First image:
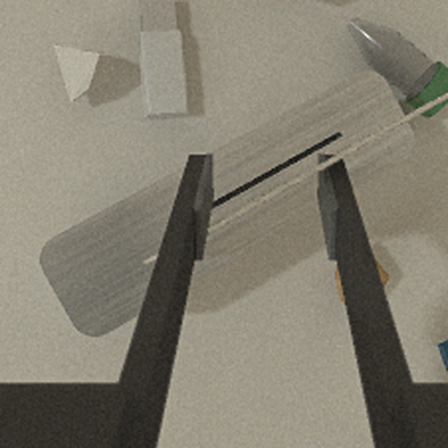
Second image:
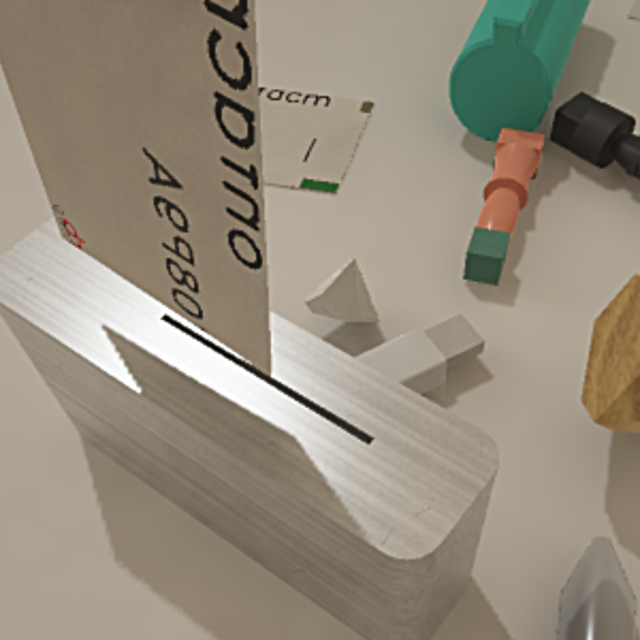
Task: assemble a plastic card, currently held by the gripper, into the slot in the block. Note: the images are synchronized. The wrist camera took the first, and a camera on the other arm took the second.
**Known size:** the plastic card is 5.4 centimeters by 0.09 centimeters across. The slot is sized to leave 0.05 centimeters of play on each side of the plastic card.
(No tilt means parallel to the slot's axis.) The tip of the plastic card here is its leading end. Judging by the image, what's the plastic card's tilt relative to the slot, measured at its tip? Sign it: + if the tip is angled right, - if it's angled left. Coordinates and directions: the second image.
-6°

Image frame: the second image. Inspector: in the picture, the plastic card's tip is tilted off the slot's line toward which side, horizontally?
Left

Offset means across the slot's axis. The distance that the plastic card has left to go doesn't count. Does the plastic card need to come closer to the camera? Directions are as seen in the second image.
Yes.

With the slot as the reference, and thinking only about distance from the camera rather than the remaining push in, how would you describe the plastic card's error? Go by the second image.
Further from the camera than the target

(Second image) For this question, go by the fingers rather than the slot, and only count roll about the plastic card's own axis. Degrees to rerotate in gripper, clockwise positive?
+31°

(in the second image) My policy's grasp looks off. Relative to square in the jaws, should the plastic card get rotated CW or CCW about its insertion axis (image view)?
CW

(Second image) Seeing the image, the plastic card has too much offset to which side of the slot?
The left

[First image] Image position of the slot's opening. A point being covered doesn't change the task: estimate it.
(267, 175)

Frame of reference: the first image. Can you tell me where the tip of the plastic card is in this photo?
(227, 215)

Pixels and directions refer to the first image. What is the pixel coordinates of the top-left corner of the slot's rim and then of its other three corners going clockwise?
(188, 215), (338, 131), (341, 137), (191, 220)

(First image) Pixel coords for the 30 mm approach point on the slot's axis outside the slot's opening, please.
(295, 166)

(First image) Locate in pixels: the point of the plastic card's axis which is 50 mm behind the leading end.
(280, 188)

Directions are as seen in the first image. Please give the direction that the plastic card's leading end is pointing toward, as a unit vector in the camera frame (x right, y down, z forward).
[-0.28, 0.16, 0.95]

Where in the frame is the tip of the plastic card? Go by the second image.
(162, 303)

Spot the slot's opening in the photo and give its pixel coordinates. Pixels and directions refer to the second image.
(260, 375)

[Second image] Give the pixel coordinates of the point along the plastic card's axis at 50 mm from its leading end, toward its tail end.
(98, 20)

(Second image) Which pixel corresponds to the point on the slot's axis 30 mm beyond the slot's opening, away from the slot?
(231, 255)

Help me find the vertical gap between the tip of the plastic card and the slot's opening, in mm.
12 mm

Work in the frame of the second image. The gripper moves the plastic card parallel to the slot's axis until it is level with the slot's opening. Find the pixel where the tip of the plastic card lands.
(178, 345)

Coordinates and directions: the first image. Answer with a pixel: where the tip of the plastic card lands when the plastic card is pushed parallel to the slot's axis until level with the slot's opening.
(220, 216)

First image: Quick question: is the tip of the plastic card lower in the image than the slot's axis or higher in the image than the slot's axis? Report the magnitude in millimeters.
lower, 13 mm

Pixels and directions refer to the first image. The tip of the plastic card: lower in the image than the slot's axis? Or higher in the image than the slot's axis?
lower
